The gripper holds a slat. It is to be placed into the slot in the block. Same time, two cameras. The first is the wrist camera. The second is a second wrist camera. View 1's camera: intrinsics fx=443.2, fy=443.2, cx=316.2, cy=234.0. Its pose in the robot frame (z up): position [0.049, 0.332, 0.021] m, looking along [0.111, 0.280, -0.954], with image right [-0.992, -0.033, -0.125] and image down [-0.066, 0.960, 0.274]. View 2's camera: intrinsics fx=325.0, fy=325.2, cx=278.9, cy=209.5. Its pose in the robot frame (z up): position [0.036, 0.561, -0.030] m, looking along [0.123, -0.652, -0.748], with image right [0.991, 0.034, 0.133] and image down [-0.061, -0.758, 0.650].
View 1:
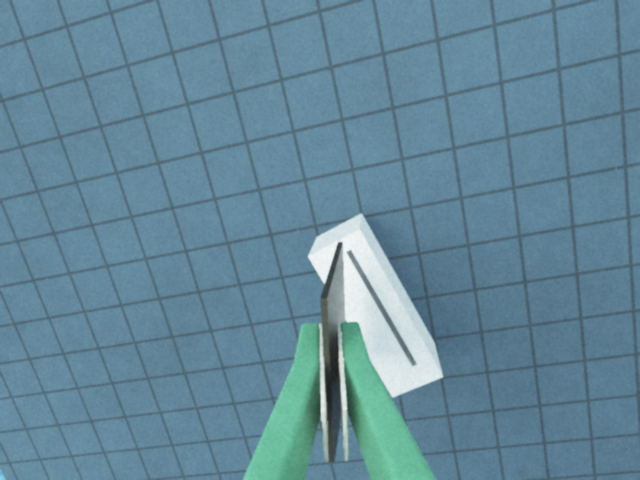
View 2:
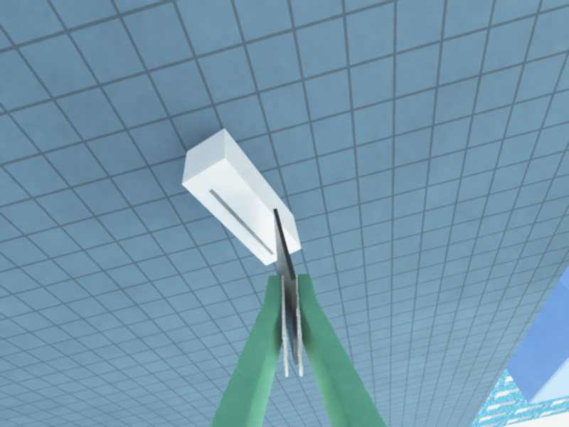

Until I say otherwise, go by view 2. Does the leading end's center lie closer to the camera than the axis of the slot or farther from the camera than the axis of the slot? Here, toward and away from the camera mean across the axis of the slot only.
farther

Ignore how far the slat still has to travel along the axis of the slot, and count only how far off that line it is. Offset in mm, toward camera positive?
-7.8 mm

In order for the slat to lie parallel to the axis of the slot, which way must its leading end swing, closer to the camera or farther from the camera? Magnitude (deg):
closer, 4°

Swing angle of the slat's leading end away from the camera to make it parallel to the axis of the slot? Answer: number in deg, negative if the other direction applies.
-4

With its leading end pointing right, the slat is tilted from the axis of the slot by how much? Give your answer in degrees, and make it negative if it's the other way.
-2

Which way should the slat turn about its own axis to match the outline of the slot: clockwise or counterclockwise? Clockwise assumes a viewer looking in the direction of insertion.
counterclockwise

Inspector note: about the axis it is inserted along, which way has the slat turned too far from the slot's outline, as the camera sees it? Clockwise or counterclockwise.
clockwise
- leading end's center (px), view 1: (342, 312)
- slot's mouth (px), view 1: (382, 309)
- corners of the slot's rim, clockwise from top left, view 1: (345, 252), (351, 249), (417, 364), (412, 366)
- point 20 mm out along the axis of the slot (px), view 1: (383, 329)
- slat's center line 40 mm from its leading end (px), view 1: (331, 369)
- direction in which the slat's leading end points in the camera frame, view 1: [0.16, -0.35, 0.92]
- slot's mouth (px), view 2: (245, 225)
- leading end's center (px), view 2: (278, 254)
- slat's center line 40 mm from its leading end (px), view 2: (291, 311)
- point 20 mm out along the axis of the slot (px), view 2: (246, 250)
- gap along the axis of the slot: 19.1 mm
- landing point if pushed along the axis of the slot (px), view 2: (274, 231)
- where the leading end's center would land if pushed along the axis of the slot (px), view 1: (345, 294)

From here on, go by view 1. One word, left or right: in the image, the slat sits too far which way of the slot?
left
